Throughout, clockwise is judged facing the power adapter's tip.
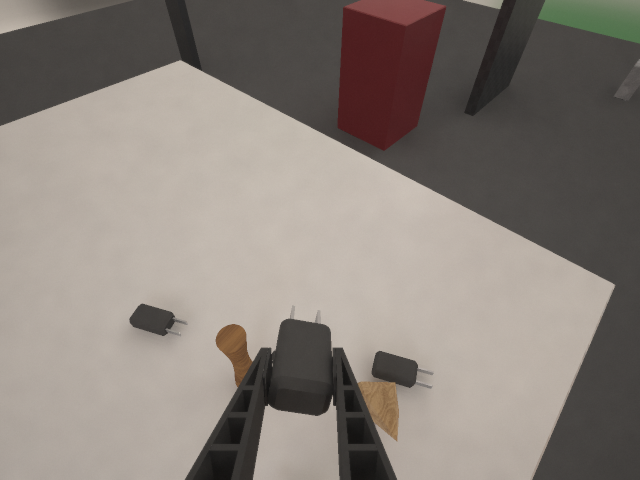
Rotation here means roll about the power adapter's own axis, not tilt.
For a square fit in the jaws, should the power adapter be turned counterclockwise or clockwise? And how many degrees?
12.0 degrees clockwise
